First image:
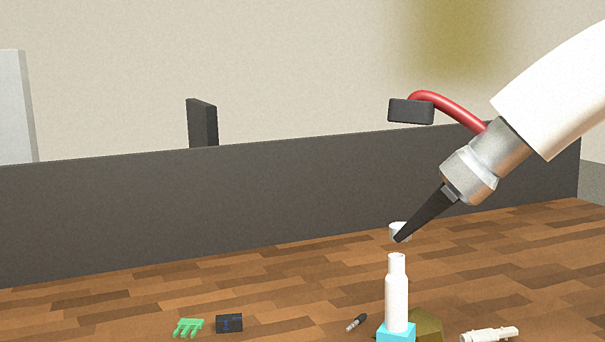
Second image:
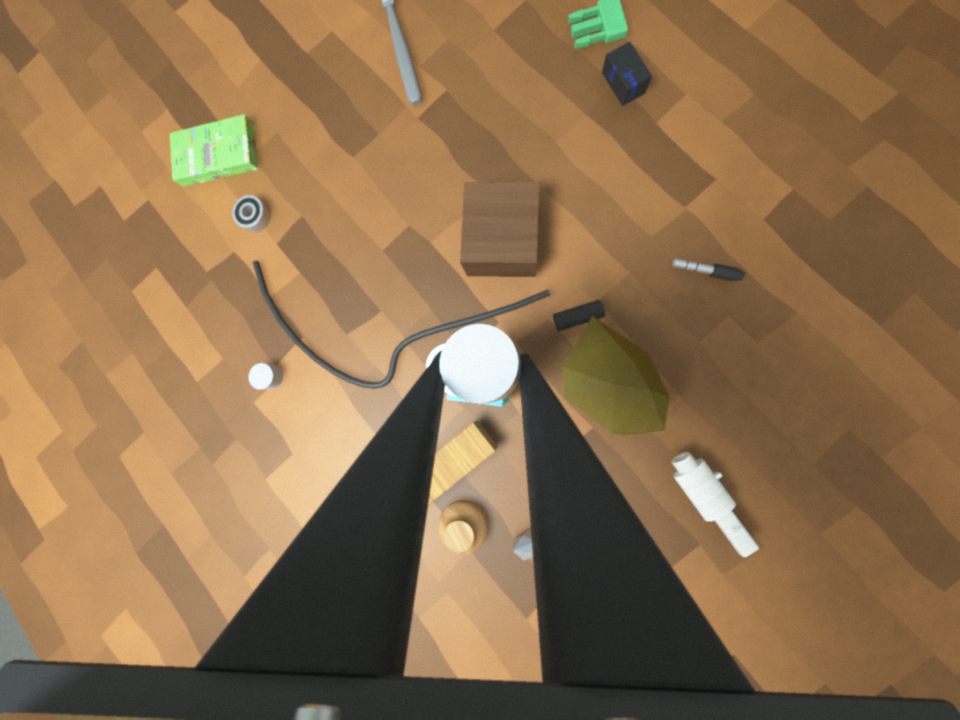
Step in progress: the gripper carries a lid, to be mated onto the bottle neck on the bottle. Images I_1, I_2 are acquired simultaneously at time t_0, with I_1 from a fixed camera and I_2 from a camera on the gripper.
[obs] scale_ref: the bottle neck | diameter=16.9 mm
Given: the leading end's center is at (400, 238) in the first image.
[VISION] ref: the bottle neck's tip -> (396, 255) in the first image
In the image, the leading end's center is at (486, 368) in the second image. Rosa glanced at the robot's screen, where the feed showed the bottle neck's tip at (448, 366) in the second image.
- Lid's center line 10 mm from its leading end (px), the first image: (400, 229)
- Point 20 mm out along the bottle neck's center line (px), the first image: (396, 236)
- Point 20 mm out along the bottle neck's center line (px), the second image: (435, 362)
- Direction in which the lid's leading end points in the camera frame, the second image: [0.18, 0.13, 0.98]
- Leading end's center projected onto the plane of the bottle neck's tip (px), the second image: (490, 370)
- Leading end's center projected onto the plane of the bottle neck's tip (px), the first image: (400, 250)
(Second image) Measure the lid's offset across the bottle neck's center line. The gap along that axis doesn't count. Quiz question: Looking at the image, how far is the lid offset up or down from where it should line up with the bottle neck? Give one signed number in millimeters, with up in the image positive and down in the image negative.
-1.5 mm
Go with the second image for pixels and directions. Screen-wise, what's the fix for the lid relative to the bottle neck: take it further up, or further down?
Take it further up on the screen.
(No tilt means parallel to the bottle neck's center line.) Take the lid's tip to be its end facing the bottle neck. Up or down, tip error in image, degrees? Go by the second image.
Down 3°
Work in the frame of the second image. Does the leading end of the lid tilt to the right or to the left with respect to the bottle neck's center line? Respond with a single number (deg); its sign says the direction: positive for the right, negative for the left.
3
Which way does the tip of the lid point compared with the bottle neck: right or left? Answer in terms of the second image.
Right
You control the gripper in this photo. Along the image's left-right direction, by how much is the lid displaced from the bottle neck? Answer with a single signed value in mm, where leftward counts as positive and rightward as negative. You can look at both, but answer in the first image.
-4.1 mm
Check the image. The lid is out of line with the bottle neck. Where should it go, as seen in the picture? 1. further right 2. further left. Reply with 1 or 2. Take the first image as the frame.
2
